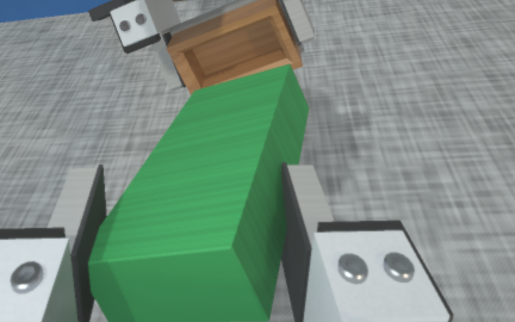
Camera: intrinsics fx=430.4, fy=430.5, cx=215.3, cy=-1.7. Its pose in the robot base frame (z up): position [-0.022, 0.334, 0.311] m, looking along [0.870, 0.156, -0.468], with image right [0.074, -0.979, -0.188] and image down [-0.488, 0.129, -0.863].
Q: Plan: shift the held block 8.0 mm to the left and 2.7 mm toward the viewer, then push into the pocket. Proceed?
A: No. Swing the held block's tail end 11 degrees to the right, pivoting on its tip. Then make that move, and slide it straight in.
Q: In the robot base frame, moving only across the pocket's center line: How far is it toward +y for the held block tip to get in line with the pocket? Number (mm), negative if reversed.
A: 7.1
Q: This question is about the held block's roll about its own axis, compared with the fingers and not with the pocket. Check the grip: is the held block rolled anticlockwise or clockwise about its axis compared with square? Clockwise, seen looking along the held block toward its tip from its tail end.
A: anticlockwise
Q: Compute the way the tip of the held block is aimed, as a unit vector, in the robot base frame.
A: [0.96, -0.19, -0.22]
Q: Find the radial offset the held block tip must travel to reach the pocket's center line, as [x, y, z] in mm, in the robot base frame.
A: [0.9, 7.1, 4.5]
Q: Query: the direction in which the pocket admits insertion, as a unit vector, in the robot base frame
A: [0.98, 0.00, -0.19]
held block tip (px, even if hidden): (249, 98)
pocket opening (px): (233, 57)
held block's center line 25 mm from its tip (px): (231, 139)
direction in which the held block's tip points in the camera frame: [0.30, -0.30, 0.91]
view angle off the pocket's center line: 26 degrees
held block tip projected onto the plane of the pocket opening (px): (252, 65)
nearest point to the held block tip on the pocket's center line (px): (228, 89)
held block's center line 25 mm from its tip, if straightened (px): (247, 141)
